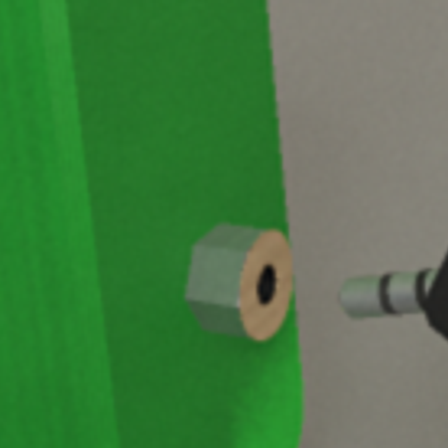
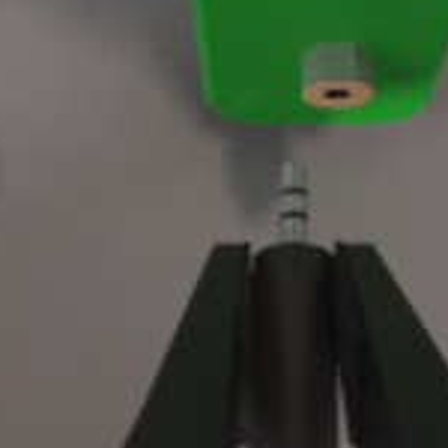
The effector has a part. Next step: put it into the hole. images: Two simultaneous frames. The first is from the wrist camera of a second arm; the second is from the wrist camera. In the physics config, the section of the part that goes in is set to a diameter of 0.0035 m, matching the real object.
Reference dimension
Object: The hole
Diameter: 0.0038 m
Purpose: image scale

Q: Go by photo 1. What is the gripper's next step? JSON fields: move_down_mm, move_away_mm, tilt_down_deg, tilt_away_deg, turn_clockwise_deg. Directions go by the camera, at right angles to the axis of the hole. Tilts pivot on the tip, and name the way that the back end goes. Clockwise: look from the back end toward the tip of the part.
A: {"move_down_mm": -0.1, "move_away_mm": 6.9, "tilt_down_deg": 12, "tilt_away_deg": 7, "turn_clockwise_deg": 0}
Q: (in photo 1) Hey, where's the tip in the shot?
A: [347, 298]
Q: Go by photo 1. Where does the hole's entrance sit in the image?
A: [266, 285]
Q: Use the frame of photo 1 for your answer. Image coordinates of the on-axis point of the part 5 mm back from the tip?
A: [397, 293]
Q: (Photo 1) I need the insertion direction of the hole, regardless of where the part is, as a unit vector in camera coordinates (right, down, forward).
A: [-0.85, -0.07, 0.52]
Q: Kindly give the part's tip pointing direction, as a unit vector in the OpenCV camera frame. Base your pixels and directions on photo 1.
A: [-0.80, 0.16, 0.58]
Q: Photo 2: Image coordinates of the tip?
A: [293, 166]
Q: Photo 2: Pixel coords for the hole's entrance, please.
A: [336, 94]
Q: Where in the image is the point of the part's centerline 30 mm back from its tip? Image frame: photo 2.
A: [293, 383]
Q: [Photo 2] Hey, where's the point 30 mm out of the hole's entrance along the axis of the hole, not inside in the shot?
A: [342, 311]
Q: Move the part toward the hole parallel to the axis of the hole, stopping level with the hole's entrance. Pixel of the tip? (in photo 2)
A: [292, 84]
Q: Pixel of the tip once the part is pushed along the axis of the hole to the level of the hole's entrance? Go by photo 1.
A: [230, 280]
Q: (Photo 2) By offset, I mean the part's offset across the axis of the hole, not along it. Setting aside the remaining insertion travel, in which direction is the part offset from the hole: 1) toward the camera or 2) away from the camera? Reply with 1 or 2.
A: 1
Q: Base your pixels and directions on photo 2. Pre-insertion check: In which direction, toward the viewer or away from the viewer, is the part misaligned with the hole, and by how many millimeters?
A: Toward the viewer, 3.5 mm
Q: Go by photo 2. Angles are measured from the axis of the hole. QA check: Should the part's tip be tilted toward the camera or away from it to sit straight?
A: The tip should be tilted 14.1° toward the camera.
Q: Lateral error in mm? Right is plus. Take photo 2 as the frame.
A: -5.9 mm
